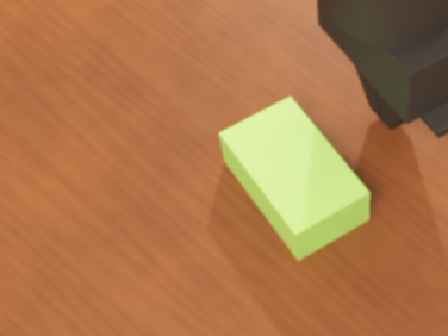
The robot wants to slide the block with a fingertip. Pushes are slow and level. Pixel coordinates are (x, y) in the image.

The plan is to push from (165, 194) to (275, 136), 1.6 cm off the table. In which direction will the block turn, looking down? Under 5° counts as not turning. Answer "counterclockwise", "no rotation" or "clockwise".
clockwise

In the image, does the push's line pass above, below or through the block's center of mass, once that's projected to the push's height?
Above it

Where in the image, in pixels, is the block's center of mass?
(294, 176)

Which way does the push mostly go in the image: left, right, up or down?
right
